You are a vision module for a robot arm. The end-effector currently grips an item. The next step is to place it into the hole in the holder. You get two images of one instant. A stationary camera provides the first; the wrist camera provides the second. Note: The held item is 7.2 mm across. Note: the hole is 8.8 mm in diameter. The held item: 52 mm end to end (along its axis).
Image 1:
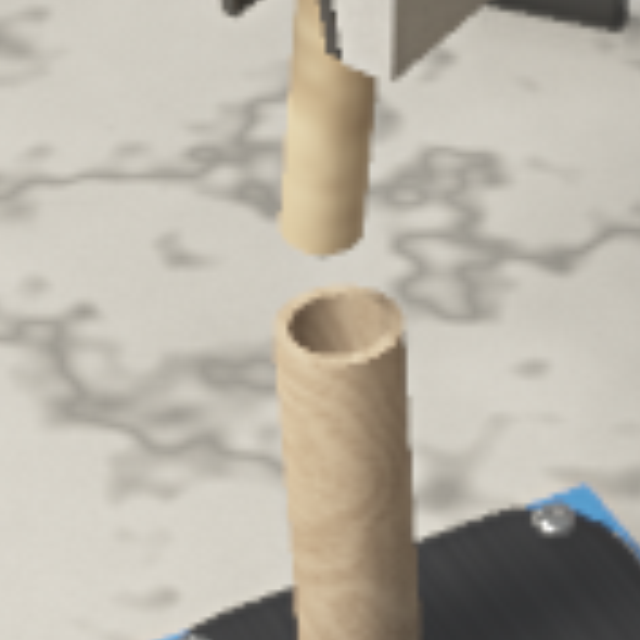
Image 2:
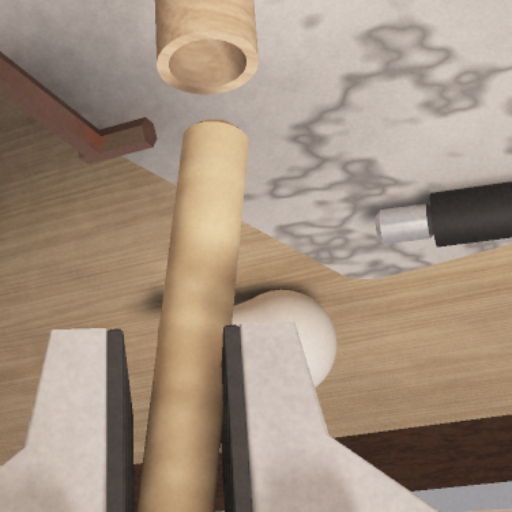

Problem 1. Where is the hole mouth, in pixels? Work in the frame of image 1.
(338, 324)
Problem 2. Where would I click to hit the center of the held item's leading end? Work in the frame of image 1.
(321, 236)
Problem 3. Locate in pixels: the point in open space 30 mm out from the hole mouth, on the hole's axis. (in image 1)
(318, 32)
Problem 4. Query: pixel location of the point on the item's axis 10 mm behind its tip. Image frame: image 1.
(328, 145)
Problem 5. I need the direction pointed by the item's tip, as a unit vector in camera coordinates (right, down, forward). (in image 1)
[-0.10, 0.79, 0.61]
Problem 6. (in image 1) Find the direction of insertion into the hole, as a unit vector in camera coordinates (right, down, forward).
[0.02, 0.83, 0.55]
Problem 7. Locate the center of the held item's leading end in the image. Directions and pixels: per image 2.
(216, 132)
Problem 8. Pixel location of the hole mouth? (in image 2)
(207, 64)
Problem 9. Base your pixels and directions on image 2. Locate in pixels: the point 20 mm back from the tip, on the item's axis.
(198, 300)
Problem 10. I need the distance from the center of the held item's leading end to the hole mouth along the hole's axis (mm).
10
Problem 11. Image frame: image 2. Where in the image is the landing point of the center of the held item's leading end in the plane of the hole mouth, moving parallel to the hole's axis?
(212, 59)
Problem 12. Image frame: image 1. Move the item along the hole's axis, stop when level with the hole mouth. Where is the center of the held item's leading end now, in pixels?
(327, 327)
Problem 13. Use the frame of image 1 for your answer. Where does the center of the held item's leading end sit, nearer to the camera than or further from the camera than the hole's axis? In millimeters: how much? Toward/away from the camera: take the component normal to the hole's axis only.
0 mm
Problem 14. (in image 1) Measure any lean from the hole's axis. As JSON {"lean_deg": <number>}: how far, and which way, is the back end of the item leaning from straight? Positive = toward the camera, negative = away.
{"lean_deg": 5}
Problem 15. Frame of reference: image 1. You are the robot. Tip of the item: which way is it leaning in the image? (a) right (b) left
b
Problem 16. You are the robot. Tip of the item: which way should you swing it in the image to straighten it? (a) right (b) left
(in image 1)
a
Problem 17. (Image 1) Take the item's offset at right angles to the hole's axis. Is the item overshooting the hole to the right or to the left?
left
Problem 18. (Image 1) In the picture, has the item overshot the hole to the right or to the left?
It has overshot to the left.
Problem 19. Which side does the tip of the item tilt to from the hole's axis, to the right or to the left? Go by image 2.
Right
